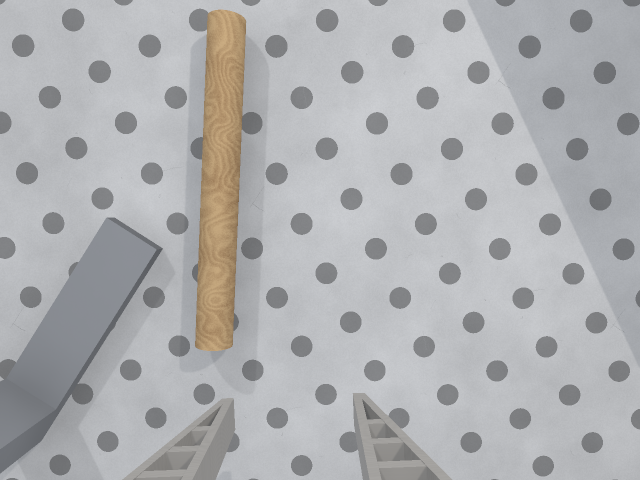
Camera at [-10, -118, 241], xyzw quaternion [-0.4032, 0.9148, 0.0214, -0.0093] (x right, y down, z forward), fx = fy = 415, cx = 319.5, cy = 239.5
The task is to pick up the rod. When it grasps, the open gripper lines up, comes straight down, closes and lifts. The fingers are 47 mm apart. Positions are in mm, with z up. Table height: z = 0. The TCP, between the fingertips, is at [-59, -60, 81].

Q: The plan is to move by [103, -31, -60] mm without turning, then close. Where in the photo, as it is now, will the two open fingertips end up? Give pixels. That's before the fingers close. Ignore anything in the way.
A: [167, 180] and [256, 177]

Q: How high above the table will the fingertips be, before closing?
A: 21 mm

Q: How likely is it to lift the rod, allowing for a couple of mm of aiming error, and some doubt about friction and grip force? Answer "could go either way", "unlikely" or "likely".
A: unlikely

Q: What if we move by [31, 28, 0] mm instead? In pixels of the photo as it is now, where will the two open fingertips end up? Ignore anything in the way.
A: [130, 404] and [249, 399]

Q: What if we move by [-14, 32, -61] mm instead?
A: [231, 418] and [317, 414]
